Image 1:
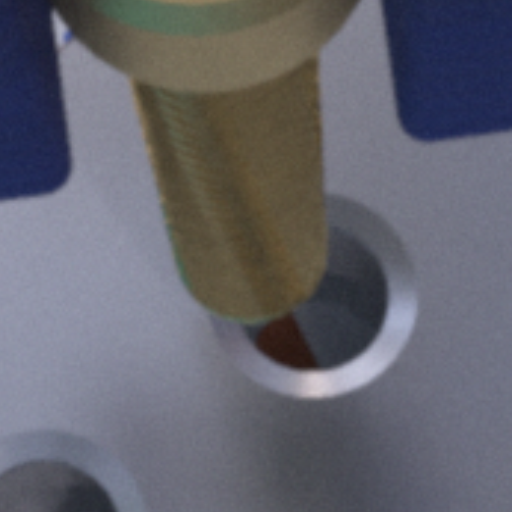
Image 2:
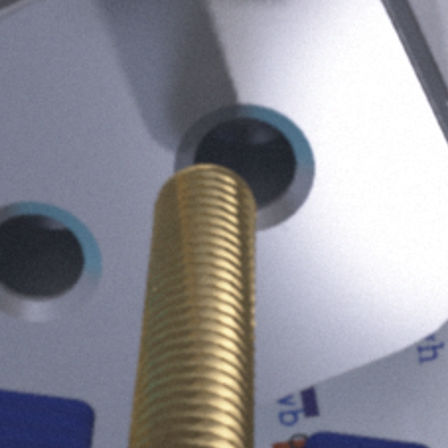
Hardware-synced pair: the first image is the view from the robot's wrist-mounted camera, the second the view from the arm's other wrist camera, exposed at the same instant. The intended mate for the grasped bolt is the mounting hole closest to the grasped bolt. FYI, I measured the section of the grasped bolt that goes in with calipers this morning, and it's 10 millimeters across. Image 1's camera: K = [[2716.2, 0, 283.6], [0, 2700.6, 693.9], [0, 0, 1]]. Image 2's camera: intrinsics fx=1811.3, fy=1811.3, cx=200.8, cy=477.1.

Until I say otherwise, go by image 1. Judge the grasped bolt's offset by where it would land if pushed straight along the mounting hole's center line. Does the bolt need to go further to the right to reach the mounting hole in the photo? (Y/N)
Y
